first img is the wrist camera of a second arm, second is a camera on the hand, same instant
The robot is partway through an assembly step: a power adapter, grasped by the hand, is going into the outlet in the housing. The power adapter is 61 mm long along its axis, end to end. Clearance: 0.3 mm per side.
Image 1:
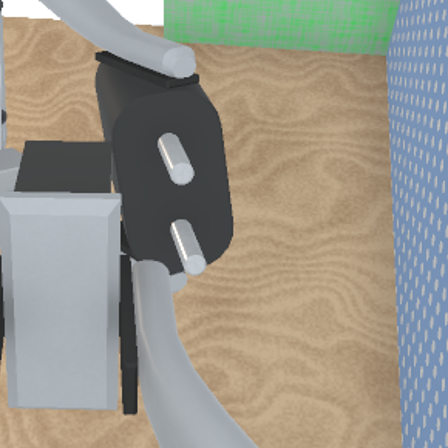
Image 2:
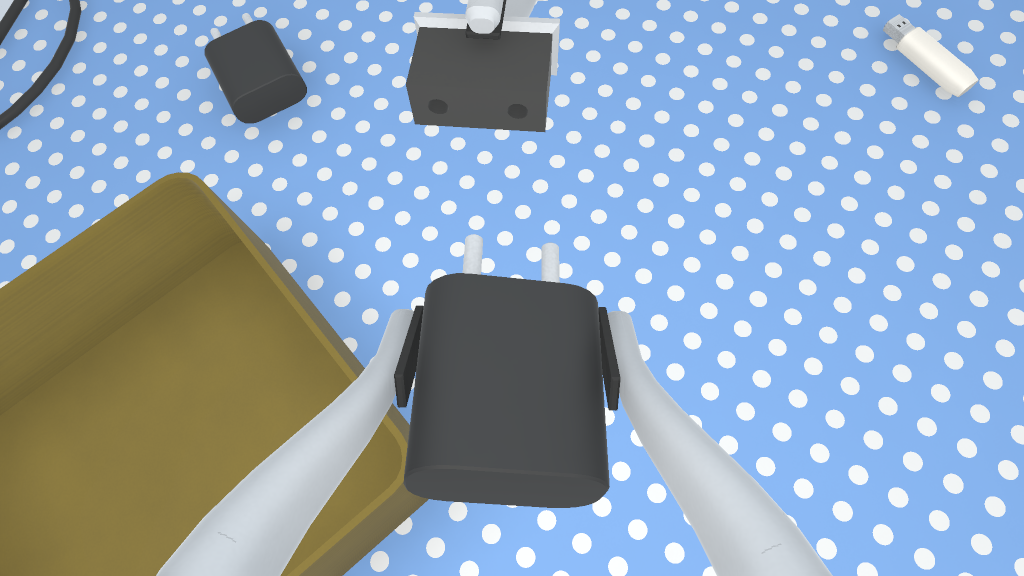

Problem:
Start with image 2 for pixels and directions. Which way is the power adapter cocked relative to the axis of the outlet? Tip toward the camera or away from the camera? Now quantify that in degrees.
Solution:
Away, 7°
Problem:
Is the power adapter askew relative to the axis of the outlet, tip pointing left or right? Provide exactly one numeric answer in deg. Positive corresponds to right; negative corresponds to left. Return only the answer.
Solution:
-4
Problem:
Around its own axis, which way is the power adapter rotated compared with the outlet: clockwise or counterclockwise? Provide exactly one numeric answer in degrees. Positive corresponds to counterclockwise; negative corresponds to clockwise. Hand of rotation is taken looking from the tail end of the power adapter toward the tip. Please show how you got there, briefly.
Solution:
Across its tip, its midline runs from (465, 237) to (558, 247)
Matched to the outlet, that would run from (465, 242) to (559, 242)
So it's rolled about 9° clockwise
=> -9
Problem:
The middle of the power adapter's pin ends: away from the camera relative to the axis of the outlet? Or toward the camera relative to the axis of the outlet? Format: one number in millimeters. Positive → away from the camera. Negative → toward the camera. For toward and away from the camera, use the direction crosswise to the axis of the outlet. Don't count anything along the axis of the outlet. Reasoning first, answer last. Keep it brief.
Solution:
Image 2: tip at (512, 242), outlet at (477, 109)
Image 1: tip at (189, 221), outlet at (69, 232)
Let g be the gap along the axis, d the offset away from image 2's camera, and s the offset to the right in image 2
s ≈ 12.8 mm
In image 2 it looks 29.9 mm out along the axis: 0.74 g + 0.67 d - 0.04 s = 29.9
In image 1 it looks 21.9 mm across the axis (right is positive): 0.97 d + 0.23 s = 21.9
Solving: g = 23.4 mm, d = 19.5 mm
=> +19.5
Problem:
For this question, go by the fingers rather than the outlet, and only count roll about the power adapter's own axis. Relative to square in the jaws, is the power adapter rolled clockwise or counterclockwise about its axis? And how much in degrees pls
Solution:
Clockwise, 9°
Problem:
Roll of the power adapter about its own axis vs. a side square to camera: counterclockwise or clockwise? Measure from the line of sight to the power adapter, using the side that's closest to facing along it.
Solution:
Clockwise
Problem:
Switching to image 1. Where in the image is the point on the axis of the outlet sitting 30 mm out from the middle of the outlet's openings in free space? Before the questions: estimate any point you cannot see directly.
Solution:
(78, 155)
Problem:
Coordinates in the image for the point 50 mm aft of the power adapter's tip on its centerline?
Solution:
(153, 135)
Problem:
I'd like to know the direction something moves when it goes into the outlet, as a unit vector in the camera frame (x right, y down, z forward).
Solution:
[-0.03, 0.45, -0.89]
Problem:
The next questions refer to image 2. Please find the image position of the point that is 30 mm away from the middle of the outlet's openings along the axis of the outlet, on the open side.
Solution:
(460, 214)
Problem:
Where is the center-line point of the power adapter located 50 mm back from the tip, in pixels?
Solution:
(507, 436)
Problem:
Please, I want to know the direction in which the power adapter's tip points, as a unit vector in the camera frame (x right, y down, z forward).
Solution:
[0.02, -0.83, 0.56]
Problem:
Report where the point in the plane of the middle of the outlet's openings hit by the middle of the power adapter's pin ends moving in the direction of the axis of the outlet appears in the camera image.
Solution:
(521, 167)
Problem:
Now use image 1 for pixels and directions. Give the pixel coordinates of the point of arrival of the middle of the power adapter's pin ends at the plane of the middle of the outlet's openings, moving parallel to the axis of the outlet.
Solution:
(196, 288)
